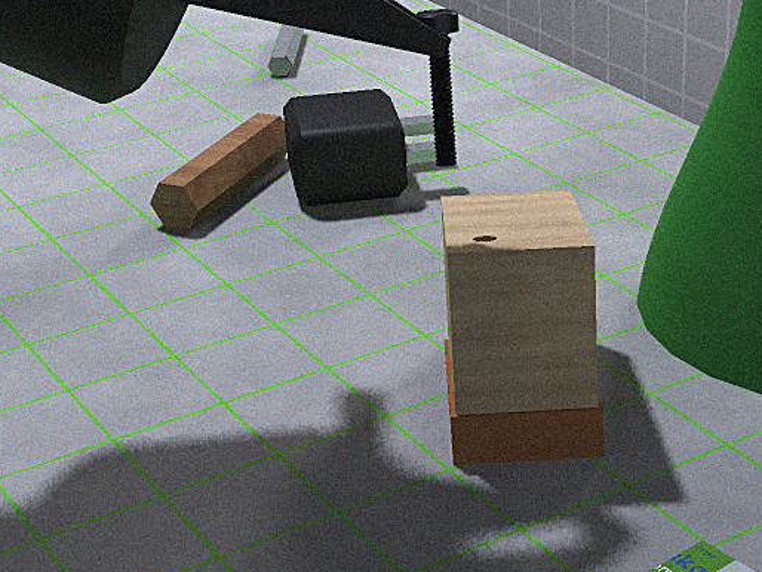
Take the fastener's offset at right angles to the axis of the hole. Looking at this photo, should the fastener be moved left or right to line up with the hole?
It should be moved right.
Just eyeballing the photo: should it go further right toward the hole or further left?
It should go further right.
